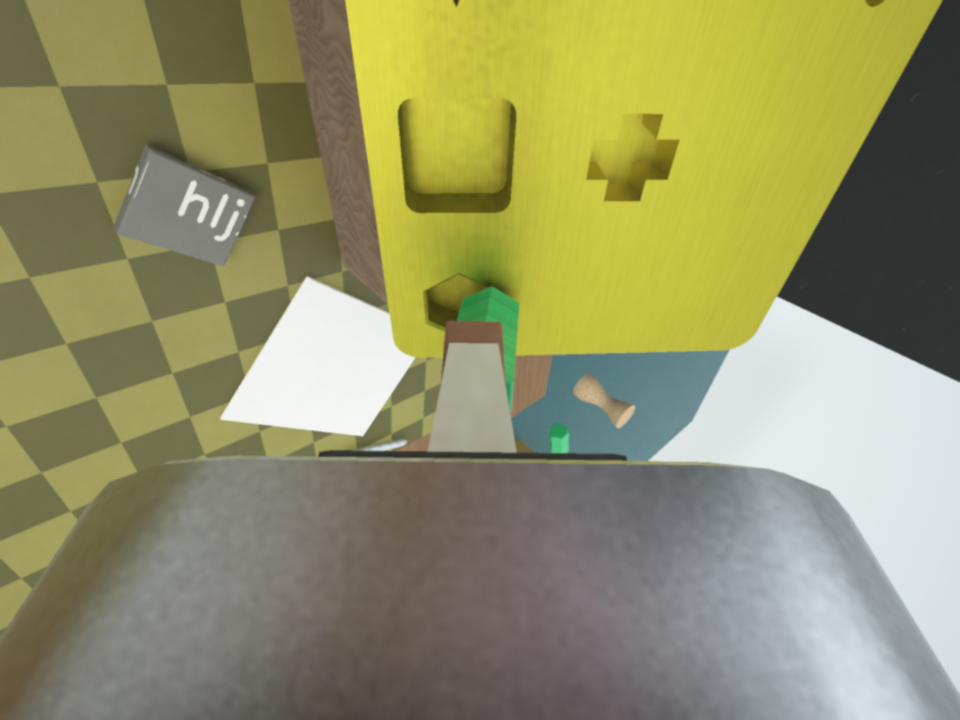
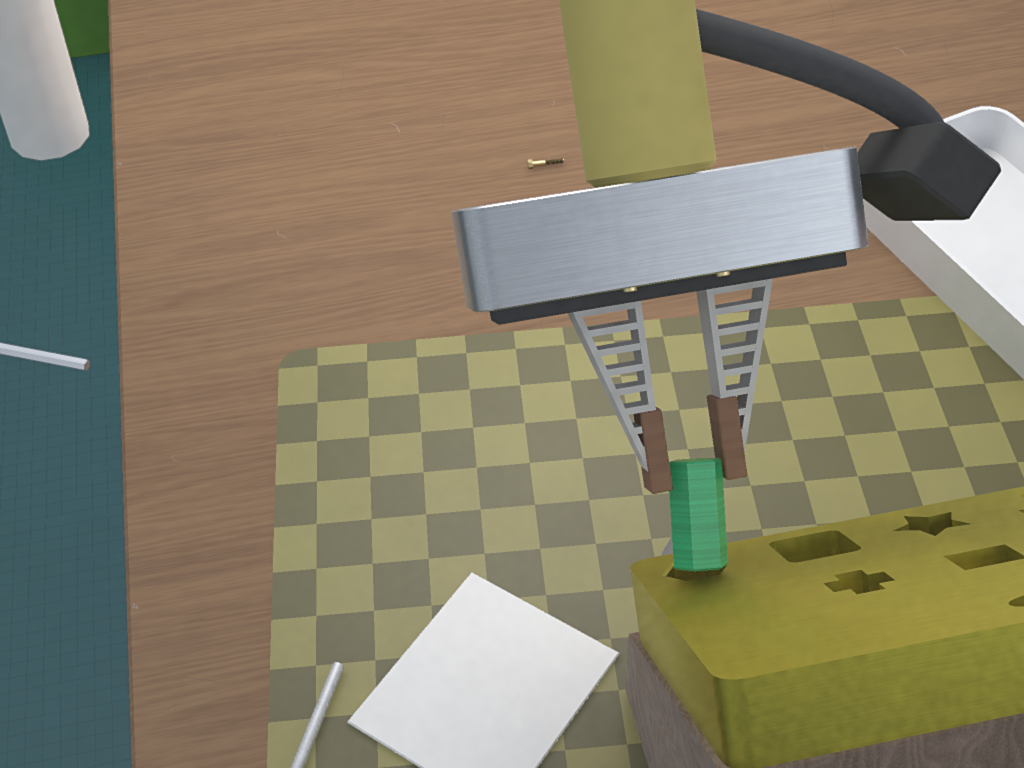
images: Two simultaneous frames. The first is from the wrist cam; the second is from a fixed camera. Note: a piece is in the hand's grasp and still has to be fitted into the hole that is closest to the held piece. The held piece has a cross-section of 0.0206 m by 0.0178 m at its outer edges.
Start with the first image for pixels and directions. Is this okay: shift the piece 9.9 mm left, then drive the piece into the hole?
No. Tilt the piece's tail end 9 deg right and 7 deg to the far side, pivoting on its tip. Then make that move, and guide it straight in.
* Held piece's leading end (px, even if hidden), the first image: (490, 313)
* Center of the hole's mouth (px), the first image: (459, 307)
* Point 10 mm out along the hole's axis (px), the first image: (460, 327)
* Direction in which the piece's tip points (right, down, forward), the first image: [0.11, -0.60, 0.79]
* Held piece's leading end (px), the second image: (701, 567)
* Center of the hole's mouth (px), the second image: (695, 568)
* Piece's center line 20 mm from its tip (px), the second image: (697, 513)
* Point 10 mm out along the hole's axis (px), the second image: (692, 543)
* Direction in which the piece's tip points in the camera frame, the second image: [0.06, 1.00, 0.01]
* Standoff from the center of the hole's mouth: 3.6 mm
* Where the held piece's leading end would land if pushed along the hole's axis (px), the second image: (702, 576)
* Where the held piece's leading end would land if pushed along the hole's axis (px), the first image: (489, 306)
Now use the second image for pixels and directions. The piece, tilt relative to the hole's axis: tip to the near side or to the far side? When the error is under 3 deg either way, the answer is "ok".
Near side
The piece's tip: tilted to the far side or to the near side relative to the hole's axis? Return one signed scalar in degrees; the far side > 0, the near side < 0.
-11
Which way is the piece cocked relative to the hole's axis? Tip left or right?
Left
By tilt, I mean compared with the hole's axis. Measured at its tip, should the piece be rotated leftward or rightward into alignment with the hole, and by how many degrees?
Rightward, 4°
